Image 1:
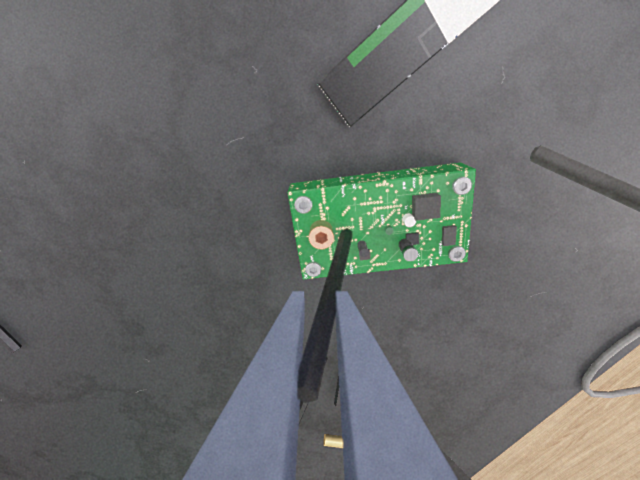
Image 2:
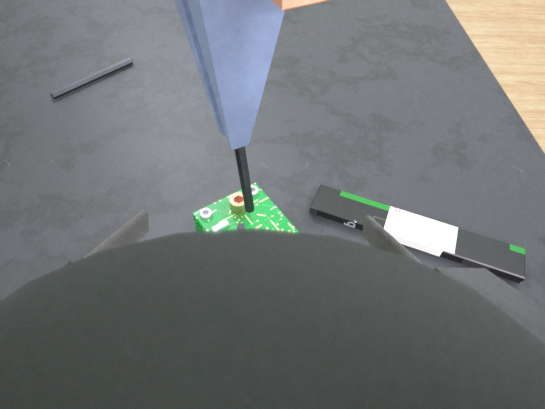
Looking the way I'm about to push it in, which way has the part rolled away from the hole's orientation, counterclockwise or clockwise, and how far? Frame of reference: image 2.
Clockwise, 7°.
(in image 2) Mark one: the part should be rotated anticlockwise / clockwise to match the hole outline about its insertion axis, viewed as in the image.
anticlockwise
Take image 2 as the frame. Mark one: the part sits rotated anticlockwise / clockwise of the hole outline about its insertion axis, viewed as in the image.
clockwise
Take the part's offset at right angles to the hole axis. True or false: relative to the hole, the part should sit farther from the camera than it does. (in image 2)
True
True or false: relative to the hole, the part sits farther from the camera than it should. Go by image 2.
False
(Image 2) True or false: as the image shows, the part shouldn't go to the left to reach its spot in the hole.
False
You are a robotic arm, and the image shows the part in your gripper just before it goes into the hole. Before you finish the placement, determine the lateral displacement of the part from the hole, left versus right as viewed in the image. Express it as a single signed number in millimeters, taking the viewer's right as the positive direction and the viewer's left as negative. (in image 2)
+5.7 mm
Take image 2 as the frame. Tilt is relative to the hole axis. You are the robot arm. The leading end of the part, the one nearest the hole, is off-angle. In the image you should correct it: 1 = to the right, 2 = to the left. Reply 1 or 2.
2
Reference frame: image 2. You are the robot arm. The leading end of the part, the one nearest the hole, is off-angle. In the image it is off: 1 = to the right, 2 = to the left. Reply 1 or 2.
1
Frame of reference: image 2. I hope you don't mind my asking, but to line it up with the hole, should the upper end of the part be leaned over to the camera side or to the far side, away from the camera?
Camera side
